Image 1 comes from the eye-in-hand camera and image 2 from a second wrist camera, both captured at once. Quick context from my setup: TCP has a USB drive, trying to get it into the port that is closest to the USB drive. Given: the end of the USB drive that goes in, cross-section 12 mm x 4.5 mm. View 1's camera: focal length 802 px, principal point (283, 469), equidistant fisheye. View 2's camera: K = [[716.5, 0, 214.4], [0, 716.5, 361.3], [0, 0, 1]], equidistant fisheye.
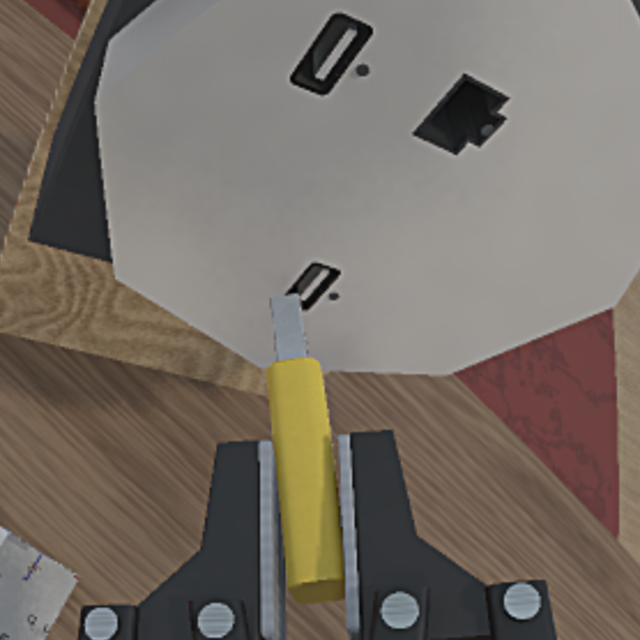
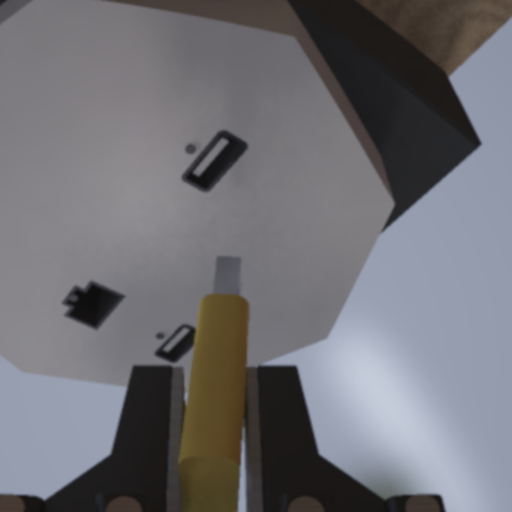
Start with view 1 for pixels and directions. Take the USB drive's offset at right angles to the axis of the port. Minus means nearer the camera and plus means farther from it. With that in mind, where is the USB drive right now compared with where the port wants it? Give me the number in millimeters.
-14.2 mm

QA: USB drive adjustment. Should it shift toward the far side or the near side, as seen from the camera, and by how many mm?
Far side, 14.2 mm

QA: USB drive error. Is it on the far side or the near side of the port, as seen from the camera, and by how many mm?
Near side, 14.2 mm

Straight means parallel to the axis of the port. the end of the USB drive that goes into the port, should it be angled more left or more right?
right

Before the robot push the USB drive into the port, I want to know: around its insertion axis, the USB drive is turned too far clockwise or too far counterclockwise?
Too far counterclockwise

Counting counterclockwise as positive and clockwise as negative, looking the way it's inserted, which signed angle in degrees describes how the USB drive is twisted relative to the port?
34.9°

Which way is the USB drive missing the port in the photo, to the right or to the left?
It's missing it to the left.

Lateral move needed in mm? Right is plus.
3.9 mm

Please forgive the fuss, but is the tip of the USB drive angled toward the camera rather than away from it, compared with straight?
Yes
